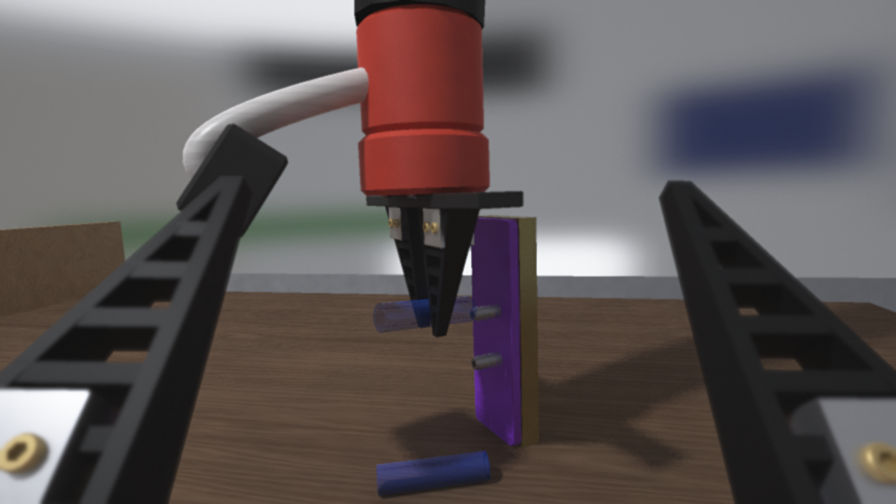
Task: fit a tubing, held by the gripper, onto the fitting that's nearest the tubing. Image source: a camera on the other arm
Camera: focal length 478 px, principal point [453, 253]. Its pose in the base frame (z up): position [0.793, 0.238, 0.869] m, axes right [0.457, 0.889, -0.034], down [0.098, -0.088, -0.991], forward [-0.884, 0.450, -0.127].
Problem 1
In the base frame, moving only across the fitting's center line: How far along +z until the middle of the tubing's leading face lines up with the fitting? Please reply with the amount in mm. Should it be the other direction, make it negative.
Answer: -4.0
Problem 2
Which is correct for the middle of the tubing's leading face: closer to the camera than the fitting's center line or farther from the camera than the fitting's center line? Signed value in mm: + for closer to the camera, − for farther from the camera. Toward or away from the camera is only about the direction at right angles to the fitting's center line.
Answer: 2.7
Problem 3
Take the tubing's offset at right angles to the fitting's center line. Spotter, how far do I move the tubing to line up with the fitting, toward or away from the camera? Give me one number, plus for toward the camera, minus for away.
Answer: -2.7 mm
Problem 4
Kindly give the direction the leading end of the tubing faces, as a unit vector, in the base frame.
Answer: [-0.19, 0.98, -0.10]
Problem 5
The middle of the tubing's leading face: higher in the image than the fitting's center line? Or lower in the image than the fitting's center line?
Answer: Higher
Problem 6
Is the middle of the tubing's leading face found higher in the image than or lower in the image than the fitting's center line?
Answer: Higher
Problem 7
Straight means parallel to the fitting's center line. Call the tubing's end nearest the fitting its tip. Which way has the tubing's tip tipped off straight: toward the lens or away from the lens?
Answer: Away from the lens, by 12°.
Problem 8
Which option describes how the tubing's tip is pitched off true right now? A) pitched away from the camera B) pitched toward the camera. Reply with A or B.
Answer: A
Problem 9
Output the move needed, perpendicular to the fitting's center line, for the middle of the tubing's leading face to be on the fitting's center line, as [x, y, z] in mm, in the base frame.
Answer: [-1.6, 0.0, -4.0]
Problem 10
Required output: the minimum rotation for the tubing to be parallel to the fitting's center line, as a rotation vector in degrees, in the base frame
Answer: [6, 0, -11]
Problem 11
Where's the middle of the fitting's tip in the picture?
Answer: [472, 314]
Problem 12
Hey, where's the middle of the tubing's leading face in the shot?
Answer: [468, 309]
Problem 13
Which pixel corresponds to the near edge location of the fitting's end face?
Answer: [475, 314]
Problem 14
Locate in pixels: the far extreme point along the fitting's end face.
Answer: [469, 315]
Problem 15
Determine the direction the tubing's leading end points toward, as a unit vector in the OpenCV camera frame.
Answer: [0.78, -0.01, 0.62]
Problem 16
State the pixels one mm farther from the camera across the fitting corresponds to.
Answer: 0.9
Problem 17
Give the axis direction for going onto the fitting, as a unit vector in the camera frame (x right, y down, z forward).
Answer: [0.89, -0.09, 0.45]
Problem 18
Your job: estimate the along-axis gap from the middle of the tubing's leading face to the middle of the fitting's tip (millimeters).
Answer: 2.9
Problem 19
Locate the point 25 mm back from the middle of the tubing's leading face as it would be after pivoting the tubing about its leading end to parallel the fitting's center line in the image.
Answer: [425, 315]
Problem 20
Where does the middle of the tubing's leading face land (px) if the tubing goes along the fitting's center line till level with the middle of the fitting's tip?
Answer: [473, 308]
